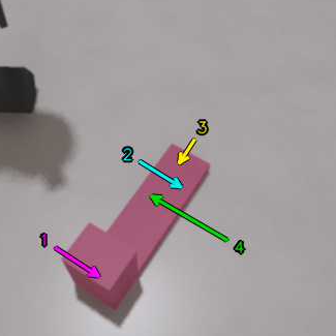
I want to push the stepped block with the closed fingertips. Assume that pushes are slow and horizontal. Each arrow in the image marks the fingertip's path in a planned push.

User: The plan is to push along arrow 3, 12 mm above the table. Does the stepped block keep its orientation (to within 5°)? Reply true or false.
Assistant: true
